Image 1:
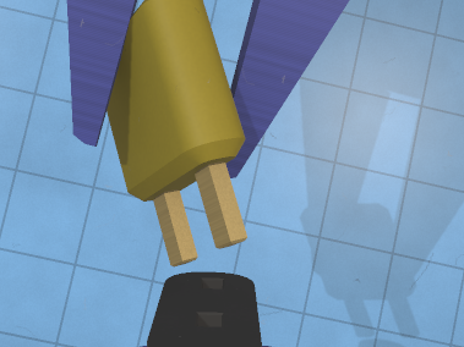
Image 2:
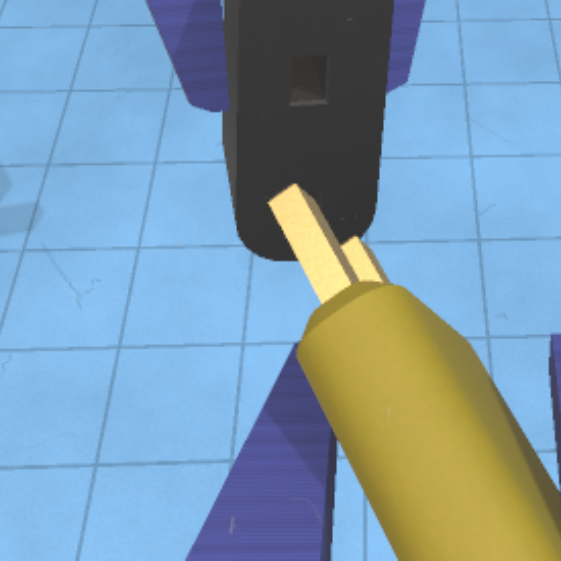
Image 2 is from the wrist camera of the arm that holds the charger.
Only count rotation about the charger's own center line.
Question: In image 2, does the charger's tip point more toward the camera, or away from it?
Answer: Away

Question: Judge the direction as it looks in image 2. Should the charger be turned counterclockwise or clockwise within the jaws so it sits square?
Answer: Clockwise
